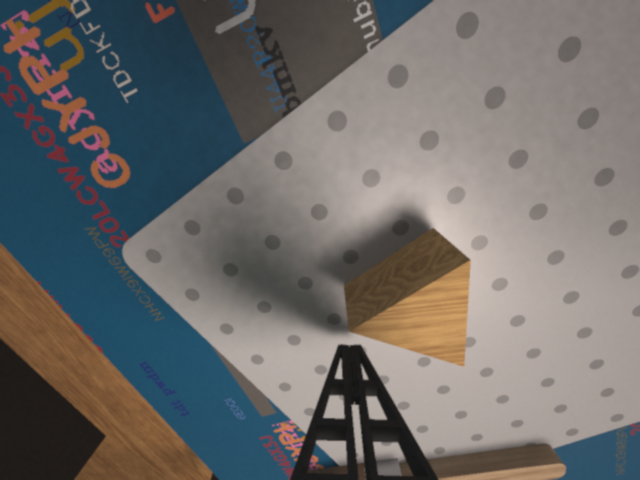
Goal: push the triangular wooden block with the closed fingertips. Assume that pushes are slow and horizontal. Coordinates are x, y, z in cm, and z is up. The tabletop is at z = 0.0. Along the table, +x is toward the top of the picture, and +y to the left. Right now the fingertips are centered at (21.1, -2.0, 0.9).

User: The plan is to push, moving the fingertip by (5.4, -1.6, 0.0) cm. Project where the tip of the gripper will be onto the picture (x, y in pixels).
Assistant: (389, 260)

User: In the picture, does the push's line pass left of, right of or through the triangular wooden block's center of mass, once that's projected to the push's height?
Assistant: Left of it

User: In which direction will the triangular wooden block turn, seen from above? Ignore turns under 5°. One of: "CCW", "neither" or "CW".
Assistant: CW

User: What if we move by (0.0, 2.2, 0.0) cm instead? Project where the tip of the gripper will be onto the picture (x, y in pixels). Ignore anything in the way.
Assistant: (309, 347)

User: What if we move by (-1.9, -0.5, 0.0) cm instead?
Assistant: (356, 373)

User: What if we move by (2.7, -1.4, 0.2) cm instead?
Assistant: (380, 310)
